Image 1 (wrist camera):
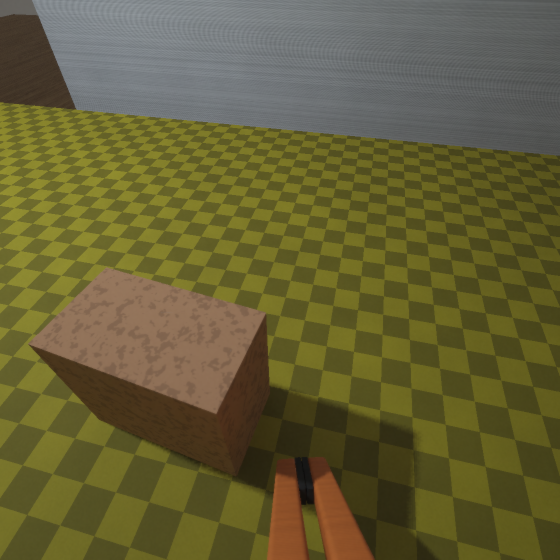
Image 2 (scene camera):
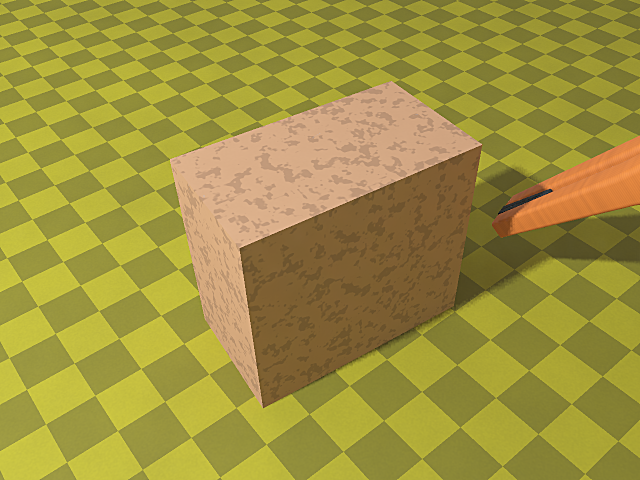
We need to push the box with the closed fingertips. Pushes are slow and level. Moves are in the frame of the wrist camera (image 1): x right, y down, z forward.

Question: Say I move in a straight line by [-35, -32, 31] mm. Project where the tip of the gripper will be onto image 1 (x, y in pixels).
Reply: [224, 362]

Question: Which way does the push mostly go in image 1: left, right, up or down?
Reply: up

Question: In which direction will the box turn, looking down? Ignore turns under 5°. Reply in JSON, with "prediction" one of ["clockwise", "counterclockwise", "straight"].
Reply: {"prediction": "counterclockwise"}

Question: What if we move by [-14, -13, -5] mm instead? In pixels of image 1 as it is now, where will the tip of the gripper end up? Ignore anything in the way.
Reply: [265, 438]

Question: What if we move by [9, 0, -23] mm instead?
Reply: [334, 502]

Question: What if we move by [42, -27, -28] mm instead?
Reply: [443, 425]
